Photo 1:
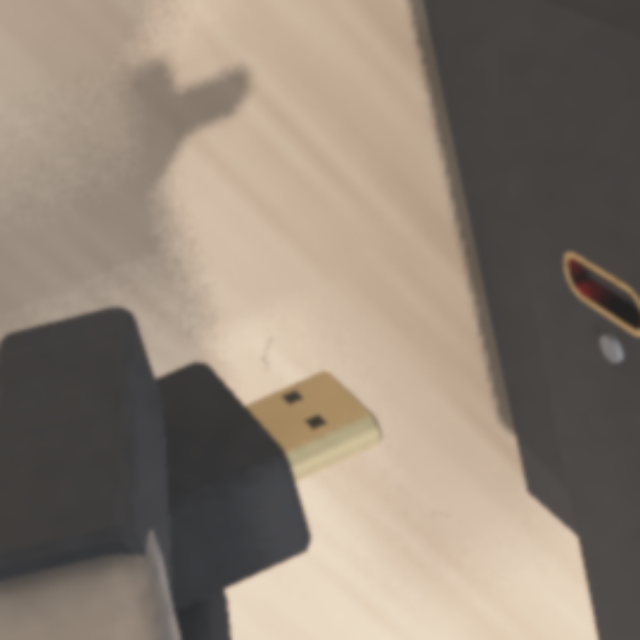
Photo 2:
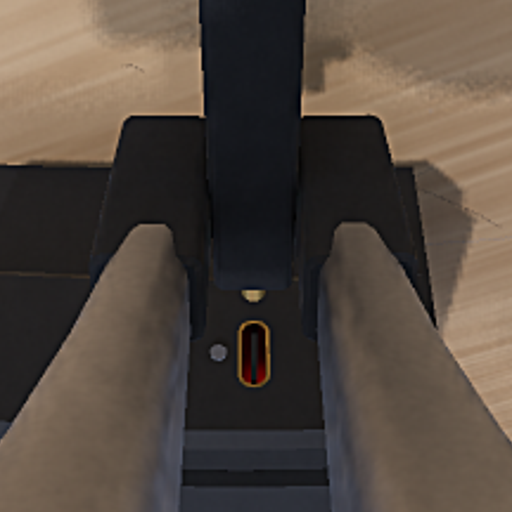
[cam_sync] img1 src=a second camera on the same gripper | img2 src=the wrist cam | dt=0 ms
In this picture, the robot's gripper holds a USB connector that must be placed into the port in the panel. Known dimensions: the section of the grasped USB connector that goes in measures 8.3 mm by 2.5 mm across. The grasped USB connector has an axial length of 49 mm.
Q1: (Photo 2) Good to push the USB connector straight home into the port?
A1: Yes. It's lined up and straight, so guide it straight in.
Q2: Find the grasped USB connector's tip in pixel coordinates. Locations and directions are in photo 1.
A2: (354, 404)
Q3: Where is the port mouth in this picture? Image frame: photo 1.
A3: (604, 293)
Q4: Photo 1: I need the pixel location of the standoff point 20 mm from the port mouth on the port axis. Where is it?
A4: (336, 413)
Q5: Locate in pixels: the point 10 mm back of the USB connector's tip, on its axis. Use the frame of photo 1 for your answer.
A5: (214, 467)
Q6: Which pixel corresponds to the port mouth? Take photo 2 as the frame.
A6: (253, 353)
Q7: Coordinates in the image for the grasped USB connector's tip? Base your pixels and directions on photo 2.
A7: (253, 269)
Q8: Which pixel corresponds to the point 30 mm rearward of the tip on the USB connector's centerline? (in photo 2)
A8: (252, 71)
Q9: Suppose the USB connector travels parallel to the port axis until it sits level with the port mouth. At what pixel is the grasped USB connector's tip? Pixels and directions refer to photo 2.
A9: (253, 353)
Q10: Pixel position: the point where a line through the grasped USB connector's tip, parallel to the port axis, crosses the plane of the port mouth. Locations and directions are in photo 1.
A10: (604, 293)
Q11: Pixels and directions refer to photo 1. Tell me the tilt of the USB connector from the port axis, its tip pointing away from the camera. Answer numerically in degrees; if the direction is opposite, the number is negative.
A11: 0
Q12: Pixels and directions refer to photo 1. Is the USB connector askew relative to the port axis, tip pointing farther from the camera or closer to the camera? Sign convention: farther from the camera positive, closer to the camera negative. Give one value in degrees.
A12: 0
